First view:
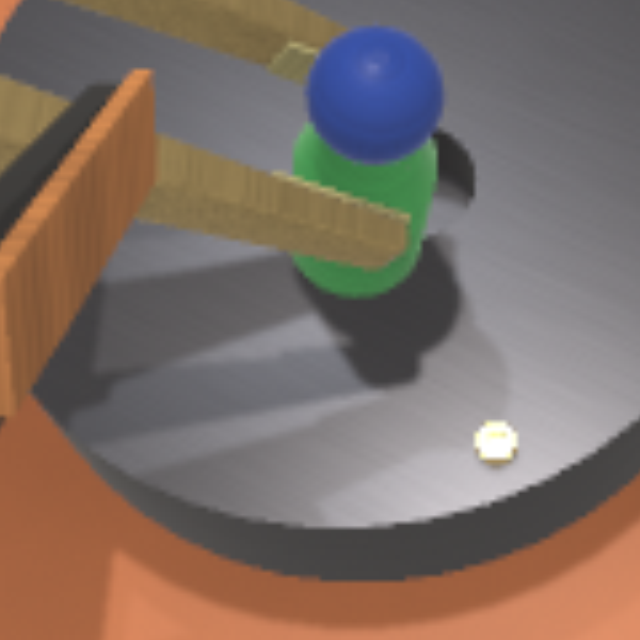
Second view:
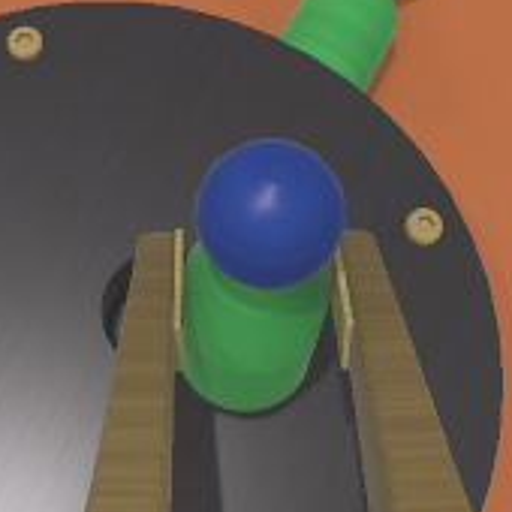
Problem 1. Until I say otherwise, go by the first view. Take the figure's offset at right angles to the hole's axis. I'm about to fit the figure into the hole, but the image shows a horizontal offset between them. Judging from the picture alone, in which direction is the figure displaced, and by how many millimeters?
Left, 11 mm.
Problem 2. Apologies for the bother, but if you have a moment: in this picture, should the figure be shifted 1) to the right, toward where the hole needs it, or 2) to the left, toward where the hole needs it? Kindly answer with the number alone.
1
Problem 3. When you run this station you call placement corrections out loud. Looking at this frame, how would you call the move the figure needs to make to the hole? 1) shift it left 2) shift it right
2
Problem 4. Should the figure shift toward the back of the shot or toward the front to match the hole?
Toward the back
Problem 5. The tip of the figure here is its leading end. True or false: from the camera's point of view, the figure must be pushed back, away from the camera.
True
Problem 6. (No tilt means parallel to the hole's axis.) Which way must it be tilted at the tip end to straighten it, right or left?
right
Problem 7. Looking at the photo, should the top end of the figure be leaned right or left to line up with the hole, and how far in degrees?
Left, 9.4°
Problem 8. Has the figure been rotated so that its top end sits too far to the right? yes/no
yes
